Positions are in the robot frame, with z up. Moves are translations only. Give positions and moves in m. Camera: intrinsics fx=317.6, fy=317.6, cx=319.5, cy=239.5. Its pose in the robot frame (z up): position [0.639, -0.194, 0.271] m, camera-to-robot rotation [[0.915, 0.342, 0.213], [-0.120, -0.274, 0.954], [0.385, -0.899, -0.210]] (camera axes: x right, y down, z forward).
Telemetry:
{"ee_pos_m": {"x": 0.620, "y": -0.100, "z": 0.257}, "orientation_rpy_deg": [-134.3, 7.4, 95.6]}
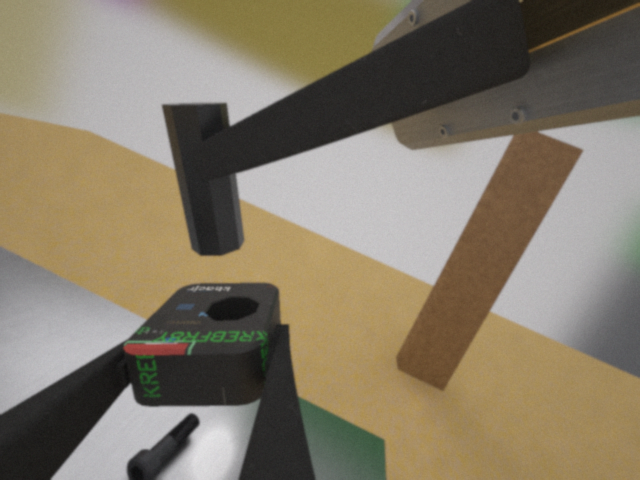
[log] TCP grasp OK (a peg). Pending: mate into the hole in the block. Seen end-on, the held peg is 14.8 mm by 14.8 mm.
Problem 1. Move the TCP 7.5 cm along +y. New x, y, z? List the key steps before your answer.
Now at {"x": 0.620, "y": -0.100, "z": 0.257}
Move by {"x": 0.000, "y": 0.075, "z": 0.000}
x: 0.620 + 0.000 = 0.620
y: -0.100 + 0.075 = -0.025
z: 0.257 + 0.000 = 0.257
Answer: {"x": 0.620, "y": -0.025, "z": 0.257}
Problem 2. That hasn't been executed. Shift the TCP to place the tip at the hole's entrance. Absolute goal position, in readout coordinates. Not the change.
{"x": 0.631, "y": -0.096, "z": 0.236}
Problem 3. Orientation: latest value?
[-134.3, 7.4, 95.6]
